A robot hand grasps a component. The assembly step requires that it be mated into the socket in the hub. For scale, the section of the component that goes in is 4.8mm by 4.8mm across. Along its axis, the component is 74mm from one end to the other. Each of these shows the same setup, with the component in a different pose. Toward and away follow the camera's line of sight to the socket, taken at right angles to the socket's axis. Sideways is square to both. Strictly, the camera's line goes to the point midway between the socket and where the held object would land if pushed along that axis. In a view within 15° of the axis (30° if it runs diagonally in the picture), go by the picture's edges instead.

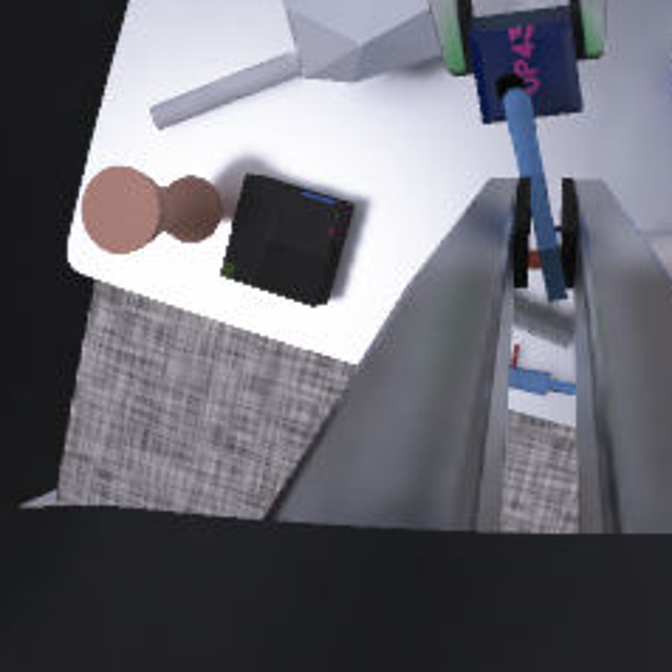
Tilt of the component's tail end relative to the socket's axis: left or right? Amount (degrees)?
5° right

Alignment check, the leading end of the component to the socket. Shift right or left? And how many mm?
1 mm left

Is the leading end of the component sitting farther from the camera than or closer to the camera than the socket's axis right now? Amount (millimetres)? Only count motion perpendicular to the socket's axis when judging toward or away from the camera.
0 mm

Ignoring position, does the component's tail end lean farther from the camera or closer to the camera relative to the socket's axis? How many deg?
1° closer

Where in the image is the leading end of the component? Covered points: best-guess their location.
(516, 100)

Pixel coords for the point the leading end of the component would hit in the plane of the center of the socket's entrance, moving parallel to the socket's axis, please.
(517, 89)

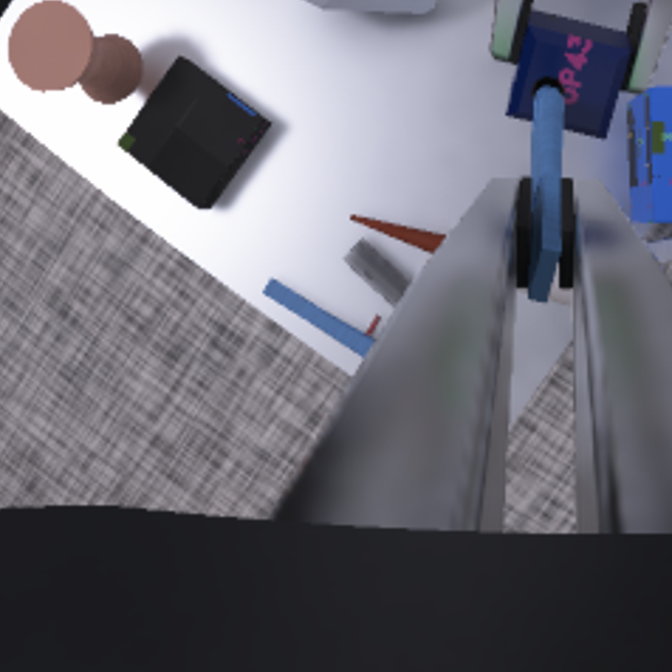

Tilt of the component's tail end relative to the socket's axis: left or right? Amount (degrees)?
0°

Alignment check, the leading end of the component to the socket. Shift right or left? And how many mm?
0 mm

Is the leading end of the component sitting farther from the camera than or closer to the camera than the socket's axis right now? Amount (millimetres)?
0 mm

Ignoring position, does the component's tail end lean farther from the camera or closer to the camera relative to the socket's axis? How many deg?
0°

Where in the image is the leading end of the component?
(548, 98)

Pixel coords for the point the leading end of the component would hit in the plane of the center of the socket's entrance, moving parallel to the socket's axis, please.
(548, 93)

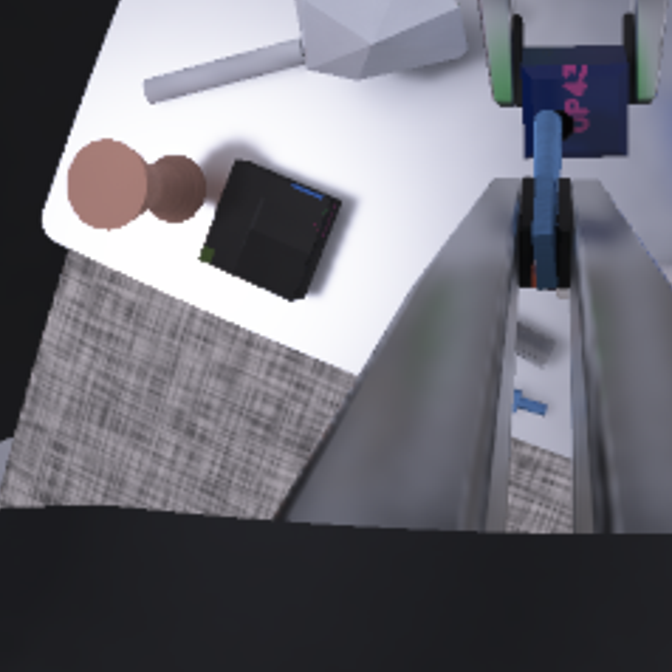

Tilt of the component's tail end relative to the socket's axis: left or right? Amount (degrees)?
0°

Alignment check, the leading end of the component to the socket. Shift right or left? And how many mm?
2 mm right

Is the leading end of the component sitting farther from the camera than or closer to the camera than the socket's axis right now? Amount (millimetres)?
1 mm closer

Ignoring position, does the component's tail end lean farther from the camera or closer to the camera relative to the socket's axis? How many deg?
5° closer

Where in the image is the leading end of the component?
(548, 122)

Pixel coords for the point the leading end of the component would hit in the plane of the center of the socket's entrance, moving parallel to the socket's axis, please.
(548, 122)

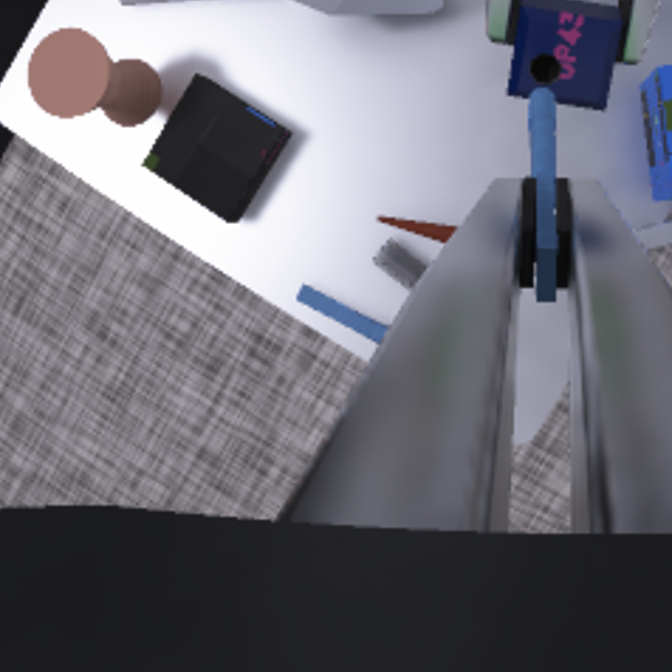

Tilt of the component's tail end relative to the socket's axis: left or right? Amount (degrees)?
1° right

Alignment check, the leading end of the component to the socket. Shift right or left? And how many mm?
0 mm

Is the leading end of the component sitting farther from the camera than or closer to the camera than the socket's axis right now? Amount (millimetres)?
3 mm farther

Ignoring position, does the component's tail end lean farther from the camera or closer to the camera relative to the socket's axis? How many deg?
1° closer

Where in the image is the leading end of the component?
(541, 100)

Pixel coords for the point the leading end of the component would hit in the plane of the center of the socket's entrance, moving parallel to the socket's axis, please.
(542, 83)

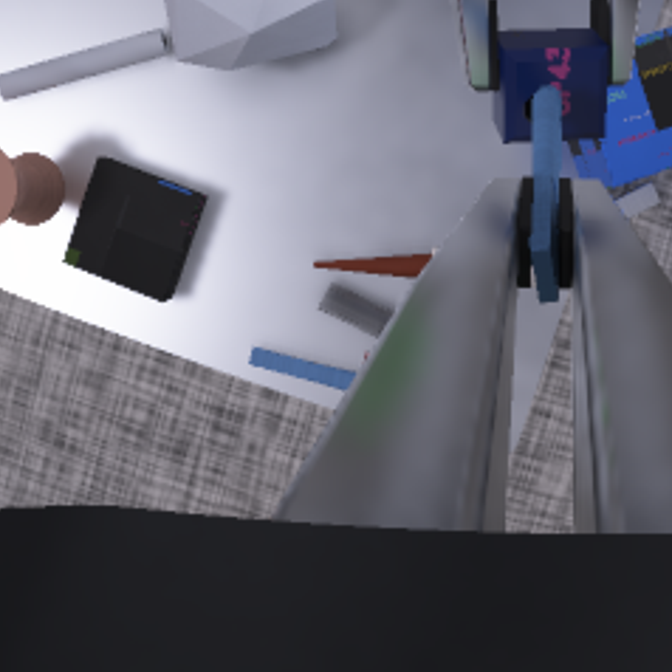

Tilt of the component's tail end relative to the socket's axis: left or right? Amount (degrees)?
9° left

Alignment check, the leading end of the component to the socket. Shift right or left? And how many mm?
2 mm left

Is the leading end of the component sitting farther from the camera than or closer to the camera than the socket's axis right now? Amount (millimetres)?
2 mm closer

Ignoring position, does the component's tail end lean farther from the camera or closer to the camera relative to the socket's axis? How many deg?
6° closer

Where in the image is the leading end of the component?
(548, 97)

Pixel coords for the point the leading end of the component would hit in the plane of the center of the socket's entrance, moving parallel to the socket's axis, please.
(547, 96)

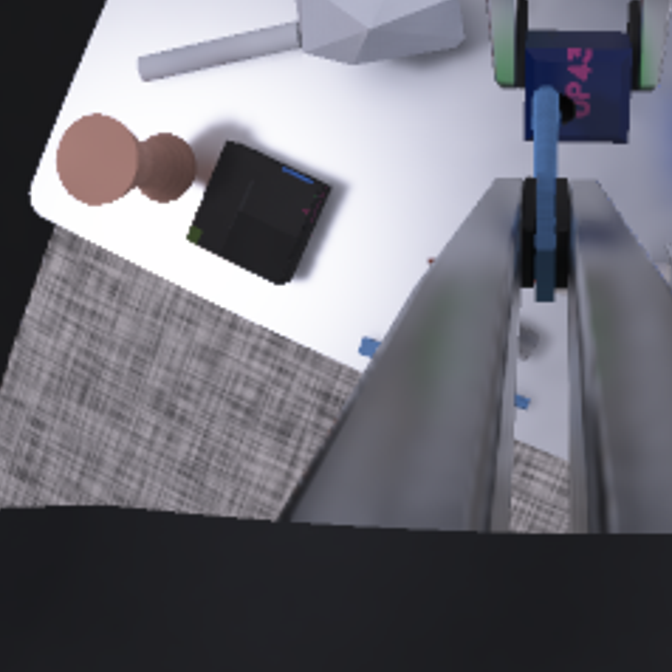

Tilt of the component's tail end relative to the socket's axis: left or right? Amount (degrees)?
0°

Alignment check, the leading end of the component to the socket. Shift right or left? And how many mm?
3 mm right

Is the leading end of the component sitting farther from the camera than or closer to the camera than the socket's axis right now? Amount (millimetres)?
2 mm closer

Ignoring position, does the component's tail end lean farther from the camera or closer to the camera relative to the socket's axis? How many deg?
0°

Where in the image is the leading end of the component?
(546, 98)

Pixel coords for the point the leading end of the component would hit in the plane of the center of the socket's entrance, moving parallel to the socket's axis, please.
(546, 98)

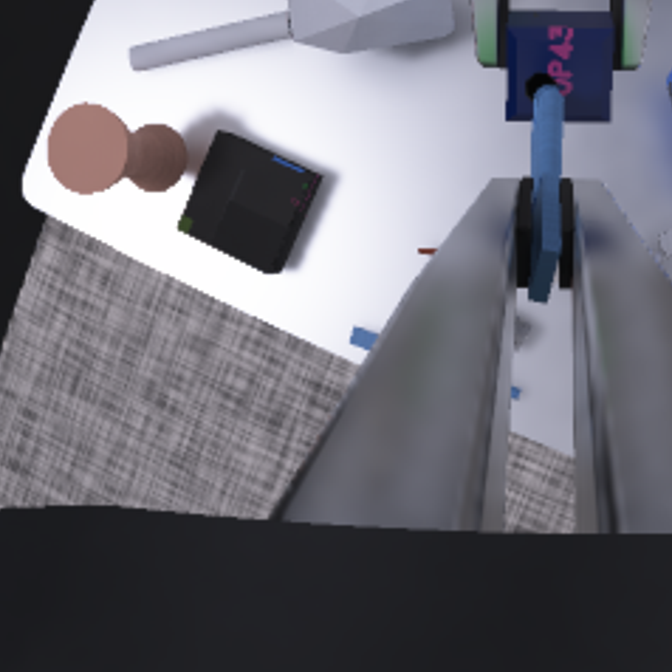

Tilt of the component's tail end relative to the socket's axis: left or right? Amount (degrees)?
0°

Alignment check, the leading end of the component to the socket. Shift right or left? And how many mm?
1 mm left

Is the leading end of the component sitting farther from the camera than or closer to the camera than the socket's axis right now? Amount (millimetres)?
1 mm farther

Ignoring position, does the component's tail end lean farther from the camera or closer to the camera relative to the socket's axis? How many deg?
0°

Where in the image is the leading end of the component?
(547, 97)

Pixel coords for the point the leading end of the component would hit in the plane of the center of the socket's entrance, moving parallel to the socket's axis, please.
(548, 96)

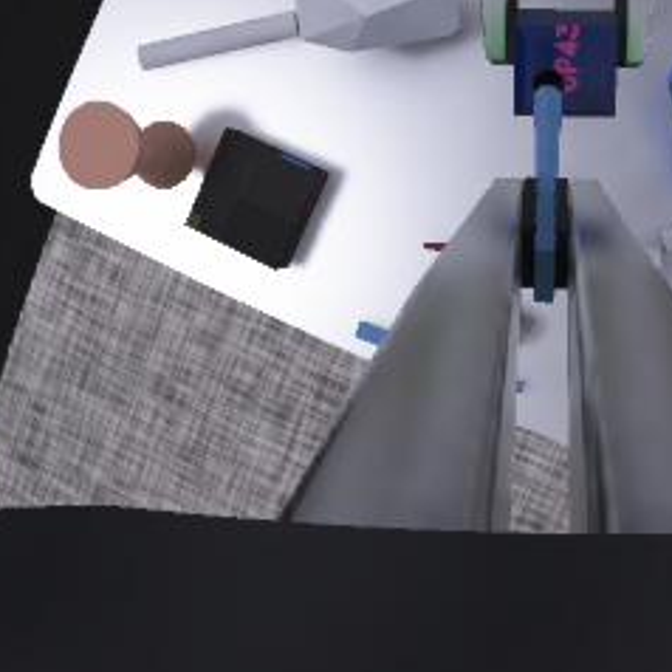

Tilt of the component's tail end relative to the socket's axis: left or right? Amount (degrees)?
0°

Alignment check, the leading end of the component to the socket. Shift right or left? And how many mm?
0 mm

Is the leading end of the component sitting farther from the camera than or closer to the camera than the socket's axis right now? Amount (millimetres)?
0 mm

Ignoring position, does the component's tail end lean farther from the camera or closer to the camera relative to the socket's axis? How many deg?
0°

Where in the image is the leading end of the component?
(548, 97)

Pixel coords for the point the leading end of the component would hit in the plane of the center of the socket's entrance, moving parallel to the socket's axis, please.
(548, 84)
